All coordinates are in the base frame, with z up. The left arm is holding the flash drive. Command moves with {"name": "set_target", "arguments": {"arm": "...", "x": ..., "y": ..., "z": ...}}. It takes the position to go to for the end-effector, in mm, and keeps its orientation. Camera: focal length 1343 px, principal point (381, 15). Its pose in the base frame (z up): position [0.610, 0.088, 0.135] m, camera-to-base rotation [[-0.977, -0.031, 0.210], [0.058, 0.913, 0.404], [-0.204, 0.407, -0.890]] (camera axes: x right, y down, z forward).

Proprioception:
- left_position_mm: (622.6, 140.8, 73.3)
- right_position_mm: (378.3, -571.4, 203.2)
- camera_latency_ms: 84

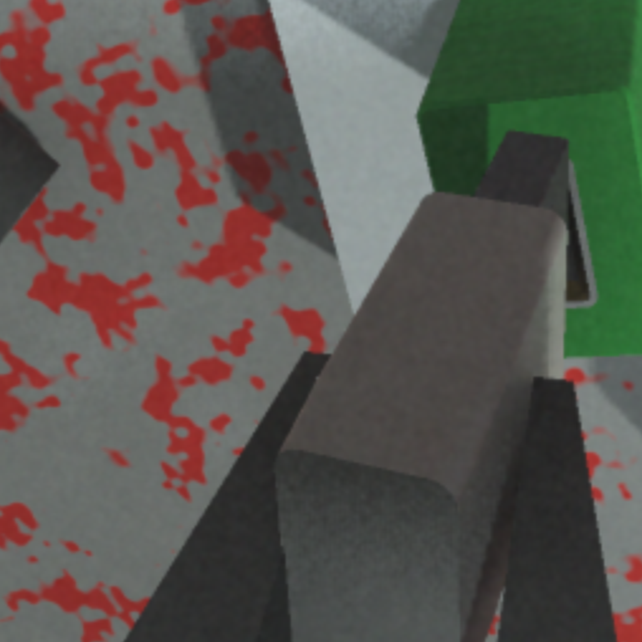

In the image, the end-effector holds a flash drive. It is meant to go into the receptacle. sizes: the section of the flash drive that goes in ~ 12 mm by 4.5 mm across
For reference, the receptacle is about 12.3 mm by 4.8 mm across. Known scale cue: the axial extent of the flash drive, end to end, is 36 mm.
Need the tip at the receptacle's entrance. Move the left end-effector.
{"name": "set_target", "arguments": {"arm": "left", "x": 622.3, "y": 145.3, "z": 70.1}}
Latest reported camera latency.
84 ms
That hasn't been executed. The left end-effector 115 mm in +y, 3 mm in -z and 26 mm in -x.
{"name": "set_target", "arguments": {"arm": "left", "x": 596.6, "y": 255.8, "z": 70.3}}
